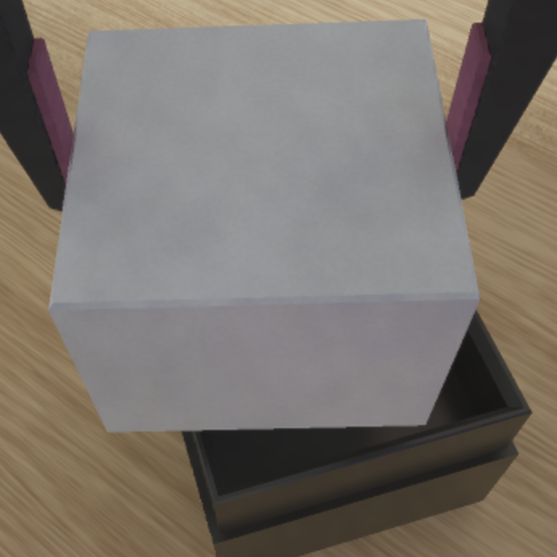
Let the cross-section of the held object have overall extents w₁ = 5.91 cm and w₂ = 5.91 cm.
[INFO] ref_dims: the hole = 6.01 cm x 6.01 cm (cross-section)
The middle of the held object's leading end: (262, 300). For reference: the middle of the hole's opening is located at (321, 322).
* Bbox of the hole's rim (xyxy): [155, 190, 510, 484]
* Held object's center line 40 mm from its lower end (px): (259, 147)
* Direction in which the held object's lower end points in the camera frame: [0.03, 0.45, 0.89]
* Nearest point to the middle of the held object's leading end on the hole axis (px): (324, 297)
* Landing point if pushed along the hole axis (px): (263, 325)
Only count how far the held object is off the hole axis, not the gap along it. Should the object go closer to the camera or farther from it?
Farther
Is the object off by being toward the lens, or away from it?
Toward the lens, 1.4 mm.
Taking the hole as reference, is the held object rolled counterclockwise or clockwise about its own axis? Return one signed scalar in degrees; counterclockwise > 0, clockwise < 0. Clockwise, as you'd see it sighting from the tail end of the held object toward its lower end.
-16
